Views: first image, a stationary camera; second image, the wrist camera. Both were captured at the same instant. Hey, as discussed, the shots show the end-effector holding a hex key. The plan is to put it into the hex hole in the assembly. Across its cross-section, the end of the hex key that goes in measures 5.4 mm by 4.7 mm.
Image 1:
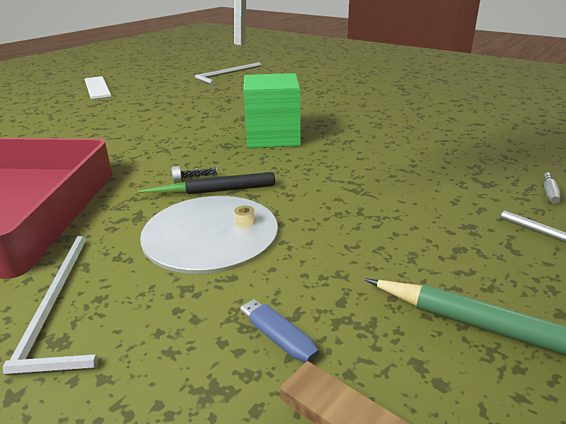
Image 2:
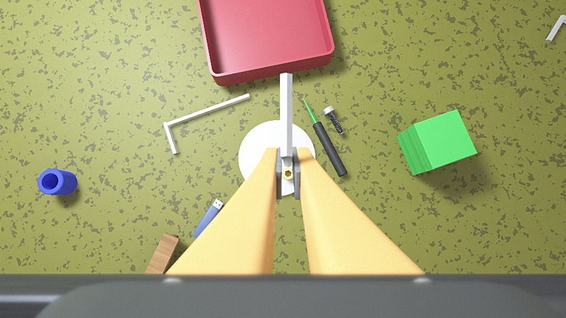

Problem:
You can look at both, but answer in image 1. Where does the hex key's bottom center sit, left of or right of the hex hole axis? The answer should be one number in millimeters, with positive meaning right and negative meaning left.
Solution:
3
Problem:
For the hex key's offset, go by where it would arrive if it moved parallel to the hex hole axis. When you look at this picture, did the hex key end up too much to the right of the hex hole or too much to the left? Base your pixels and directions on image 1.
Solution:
right
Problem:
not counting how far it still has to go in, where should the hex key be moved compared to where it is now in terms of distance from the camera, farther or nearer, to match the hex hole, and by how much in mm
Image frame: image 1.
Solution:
farther, 2 mm
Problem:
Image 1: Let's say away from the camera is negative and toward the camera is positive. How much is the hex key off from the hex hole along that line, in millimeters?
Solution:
+2 mm
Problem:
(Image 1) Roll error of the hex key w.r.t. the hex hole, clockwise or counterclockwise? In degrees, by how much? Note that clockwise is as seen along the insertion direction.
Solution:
Unclear from this view: somewhere between 23° clockwise and 15° counterclockwise. A closer look or another angle would help.
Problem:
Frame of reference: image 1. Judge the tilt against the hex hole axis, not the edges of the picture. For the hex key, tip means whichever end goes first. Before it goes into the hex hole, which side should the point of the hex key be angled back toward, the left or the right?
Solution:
It should be angled back toward the right.
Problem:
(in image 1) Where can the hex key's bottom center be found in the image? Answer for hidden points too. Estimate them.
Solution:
[239, 44]
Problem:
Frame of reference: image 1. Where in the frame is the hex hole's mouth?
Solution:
[244, 210]
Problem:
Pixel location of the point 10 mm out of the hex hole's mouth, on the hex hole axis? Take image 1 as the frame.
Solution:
[243, 193]
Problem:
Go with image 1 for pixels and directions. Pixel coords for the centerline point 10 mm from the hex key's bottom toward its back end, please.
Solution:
[239, 20]
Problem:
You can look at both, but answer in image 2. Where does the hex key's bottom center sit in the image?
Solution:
[288, 163]
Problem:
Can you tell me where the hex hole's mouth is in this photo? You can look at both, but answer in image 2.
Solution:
[288, 173]
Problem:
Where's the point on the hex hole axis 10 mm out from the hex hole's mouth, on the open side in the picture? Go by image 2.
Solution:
[288, 172]
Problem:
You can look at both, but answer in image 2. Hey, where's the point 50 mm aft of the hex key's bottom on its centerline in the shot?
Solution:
[287, 157]
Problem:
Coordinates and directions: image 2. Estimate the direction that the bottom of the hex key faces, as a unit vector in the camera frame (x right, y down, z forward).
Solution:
[0.02, 0.08, 1.00]
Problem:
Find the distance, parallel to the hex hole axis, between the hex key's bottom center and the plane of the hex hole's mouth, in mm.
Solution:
86 mm
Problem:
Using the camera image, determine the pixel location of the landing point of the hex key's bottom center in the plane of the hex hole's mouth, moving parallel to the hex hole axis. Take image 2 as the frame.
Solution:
[287, 177]
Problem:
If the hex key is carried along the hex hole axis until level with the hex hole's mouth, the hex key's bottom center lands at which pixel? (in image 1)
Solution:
[250, 211]
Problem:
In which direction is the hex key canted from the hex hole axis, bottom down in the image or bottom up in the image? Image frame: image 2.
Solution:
up
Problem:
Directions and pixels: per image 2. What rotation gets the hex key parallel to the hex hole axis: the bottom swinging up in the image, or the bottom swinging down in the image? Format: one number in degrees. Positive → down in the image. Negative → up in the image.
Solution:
5
